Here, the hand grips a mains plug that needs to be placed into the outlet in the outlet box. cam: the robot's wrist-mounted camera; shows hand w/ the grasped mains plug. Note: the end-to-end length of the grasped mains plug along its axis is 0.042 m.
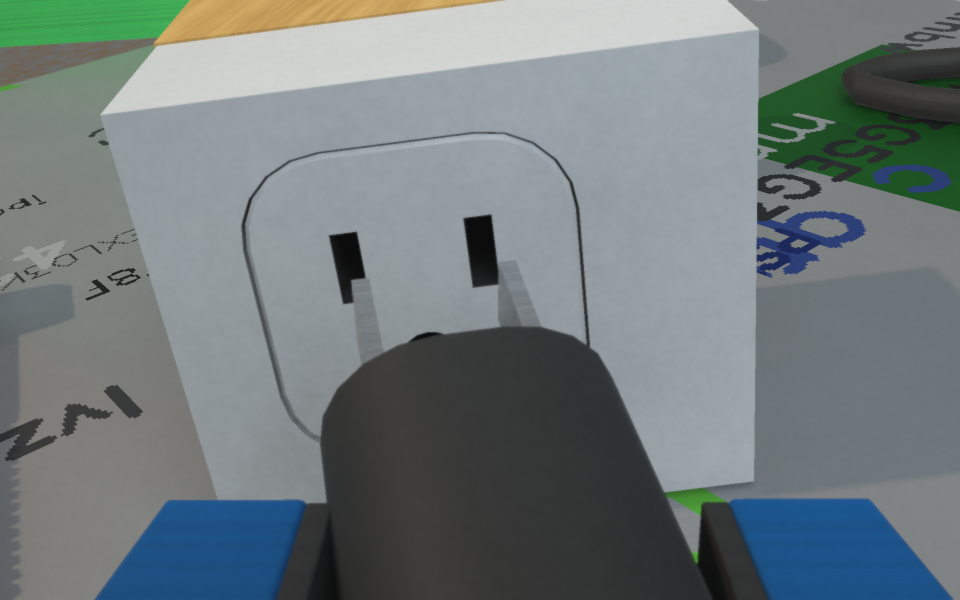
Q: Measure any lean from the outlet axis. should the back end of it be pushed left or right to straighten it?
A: left

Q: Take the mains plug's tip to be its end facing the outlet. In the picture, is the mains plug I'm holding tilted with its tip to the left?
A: Yes

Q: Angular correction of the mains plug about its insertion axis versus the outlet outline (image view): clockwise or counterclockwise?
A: counterclockwise

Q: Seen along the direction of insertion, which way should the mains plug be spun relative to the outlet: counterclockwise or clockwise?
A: It should be spun counterclockwise.

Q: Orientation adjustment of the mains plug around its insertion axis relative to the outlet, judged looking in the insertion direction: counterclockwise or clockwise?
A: counterclockwise

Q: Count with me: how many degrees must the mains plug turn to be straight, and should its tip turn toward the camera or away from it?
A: 9 degrees, away from the camera.

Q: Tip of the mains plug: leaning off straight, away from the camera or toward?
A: Toward

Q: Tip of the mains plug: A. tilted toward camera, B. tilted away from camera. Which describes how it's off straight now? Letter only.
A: A

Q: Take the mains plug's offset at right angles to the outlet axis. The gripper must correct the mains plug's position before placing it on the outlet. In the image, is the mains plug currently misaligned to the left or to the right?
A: To the right

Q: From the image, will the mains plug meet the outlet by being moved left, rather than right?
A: Yes

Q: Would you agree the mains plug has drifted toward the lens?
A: Yes
